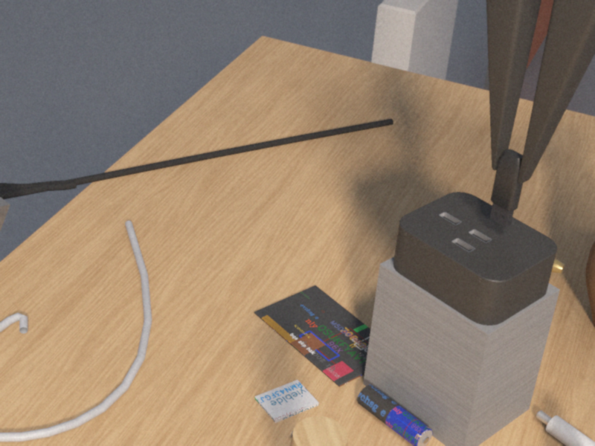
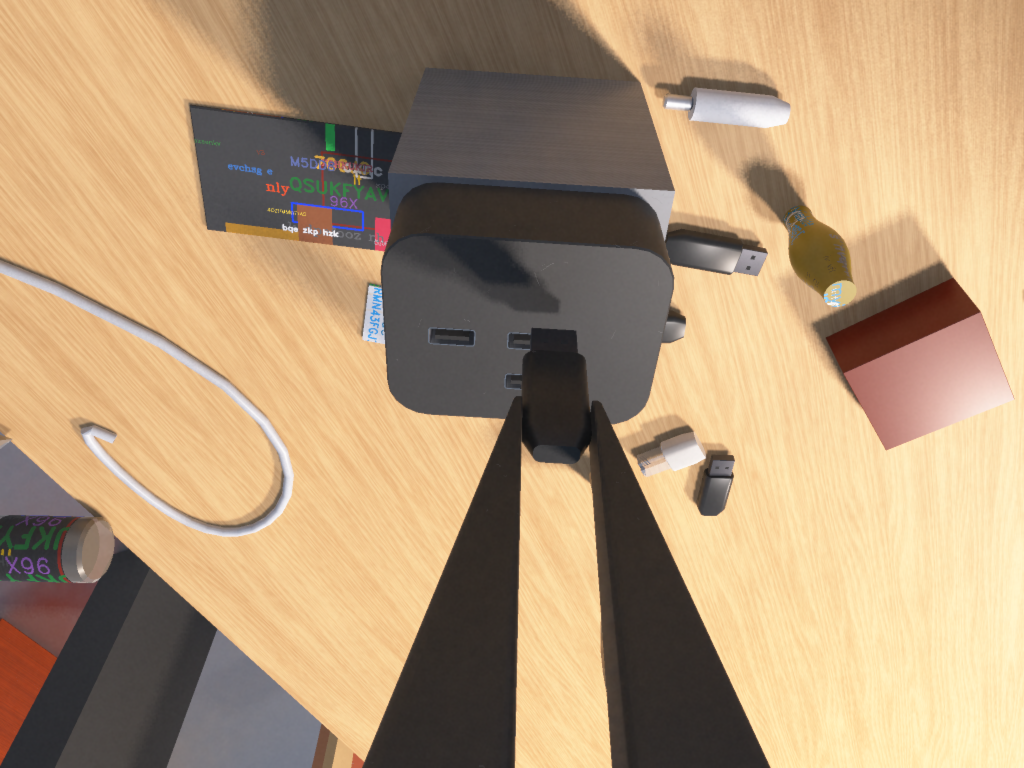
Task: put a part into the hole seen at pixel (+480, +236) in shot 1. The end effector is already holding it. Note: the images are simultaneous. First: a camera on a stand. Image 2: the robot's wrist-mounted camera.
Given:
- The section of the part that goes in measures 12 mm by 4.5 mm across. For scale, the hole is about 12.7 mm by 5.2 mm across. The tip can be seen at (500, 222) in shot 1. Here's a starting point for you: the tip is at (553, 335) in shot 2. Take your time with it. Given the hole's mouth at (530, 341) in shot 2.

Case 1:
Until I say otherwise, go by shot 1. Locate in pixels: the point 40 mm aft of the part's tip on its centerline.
(512, 161)
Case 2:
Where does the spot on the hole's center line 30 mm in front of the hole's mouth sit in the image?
(489, 191)
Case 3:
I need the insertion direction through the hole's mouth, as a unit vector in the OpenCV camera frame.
[-0.07, 0.83, 0.56]
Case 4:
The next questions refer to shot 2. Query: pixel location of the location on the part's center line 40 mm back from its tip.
(556, 439)
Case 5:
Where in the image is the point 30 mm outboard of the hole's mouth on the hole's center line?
(530, 412)
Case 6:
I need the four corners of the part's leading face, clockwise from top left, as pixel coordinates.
(531, 327), (576, 329), (574, 343), (530, 340)
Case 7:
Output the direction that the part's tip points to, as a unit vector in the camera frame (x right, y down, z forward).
[0.02, -0.64, 0.77]
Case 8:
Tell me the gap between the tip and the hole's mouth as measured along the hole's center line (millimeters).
8.8 mm
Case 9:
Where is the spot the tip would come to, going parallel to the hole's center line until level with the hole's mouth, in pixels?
(552, 316)
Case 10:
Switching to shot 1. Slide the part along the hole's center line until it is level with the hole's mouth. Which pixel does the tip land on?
(497, 234)
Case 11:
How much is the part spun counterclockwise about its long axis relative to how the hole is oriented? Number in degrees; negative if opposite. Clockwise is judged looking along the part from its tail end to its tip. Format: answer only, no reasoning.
0
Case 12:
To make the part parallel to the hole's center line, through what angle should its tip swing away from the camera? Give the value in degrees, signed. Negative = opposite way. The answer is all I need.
0
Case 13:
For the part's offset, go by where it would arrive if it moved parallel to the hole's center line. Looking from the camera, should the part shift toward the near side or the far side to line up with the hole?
Near side
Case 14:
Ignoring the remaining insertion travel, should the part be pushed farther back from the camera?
No.
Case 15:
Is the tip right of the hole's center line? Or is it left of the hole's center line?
right
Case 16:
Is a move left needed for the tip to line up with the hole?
yes
